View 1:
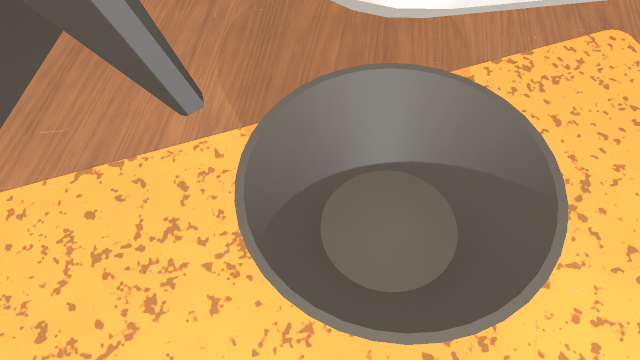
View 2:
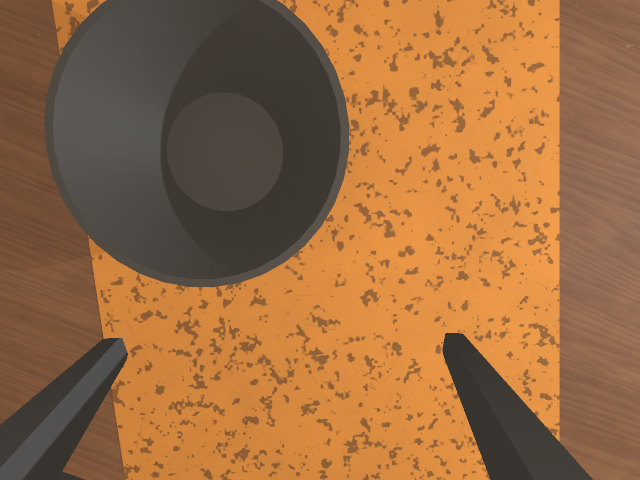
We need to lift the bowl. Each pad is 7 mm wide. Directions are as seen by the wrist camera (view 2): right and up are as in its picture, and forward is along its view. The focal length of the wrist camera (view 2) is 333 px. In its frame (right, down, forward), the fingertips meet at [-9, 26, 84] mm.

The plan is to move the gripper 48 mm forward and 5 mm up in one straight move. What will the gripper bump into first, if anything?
Nothing
